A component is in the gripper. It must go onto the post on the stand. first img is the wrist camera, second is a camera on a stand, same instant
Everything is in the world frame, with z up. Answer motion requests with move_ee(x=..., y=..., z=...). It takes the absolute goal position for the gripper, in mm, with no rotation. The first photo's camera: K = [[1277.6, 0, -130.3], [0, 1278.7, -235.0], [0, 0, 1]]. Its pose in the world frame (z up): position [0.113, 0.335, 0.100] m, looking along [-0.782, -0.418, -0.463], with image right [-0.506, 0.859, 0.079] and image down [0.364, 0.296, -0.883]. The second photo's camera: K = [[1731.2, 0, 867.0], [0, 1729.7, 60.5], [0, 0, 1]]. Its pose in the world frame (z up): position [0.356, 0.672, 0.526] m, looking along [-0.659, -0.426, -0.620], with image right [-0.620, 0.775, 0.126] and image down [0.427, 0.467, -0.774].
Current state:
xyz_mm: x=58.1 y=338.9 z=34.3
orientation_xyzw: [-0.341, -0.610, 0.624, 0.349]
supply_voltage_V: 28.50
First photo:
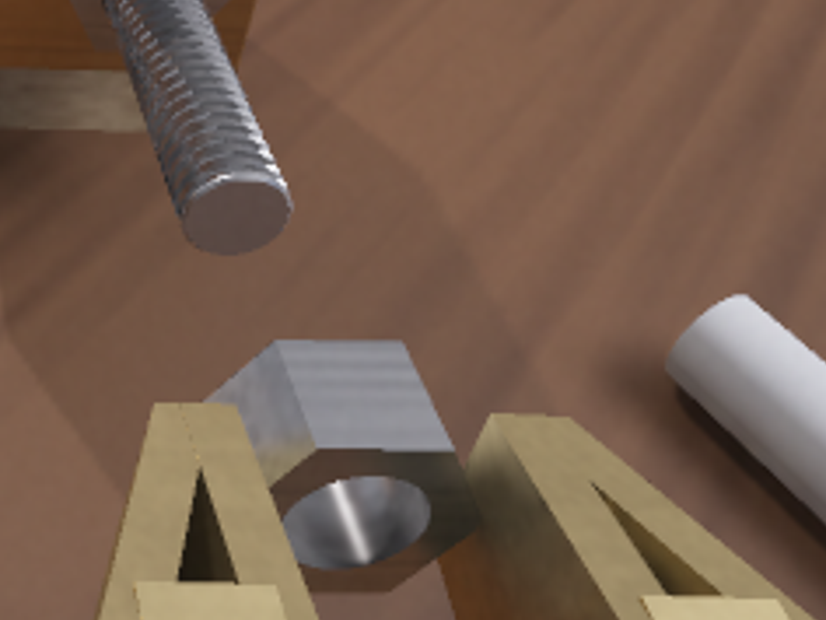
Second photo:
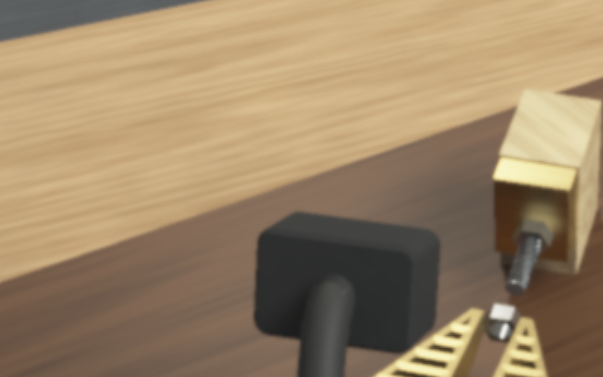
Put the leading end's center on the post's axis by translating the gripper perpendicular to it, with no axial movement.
move_ee(x=58.1, y=339.0, z=34.4)
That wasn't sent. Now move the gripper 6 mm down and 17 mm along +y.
move_ee(x=58.1, y=355.9, z=28.3)
